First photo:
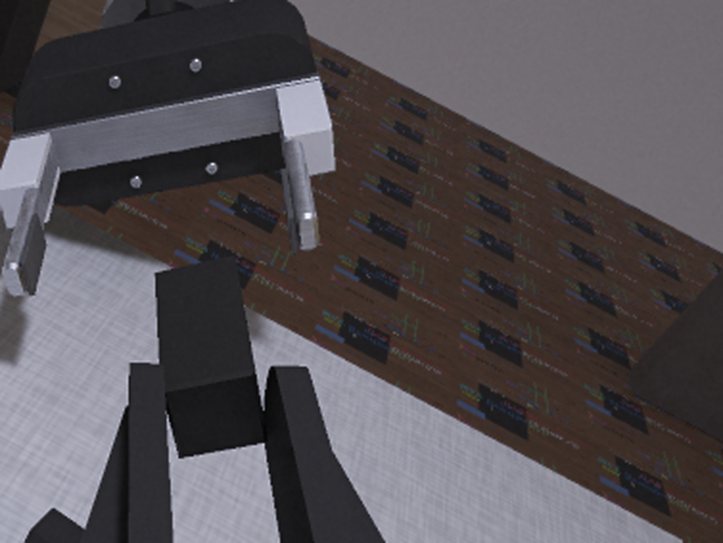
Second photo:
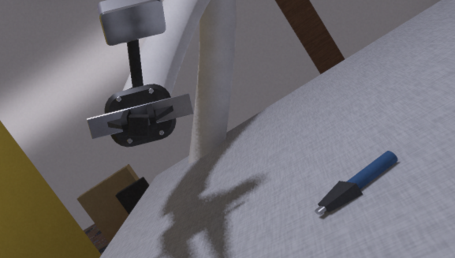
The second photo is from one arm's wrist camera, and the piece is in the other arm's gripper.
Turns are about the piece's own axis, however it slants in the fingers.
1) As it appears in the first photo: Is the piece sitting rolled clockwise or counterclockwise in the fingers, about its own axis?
counterclockwise
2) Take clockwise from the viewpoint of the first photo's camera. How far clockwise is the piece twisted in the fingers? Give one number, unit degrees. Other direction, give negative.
-15
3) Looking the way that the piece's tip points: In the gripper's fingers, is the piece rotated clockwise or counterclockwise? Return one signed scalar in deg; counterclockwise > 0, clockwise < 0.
15
